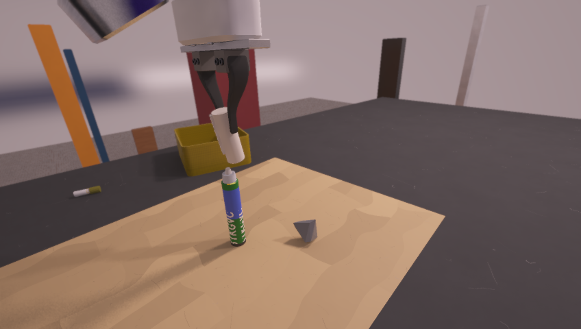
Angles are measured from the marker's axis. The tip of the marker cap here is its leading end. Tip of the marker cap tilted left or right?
Right
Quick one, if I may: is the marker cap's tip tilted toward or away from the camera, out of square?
Away
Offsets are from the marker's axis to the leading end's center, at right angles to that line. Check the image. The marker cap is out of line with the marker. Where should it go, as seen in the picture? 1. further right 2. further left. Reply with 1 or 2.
2
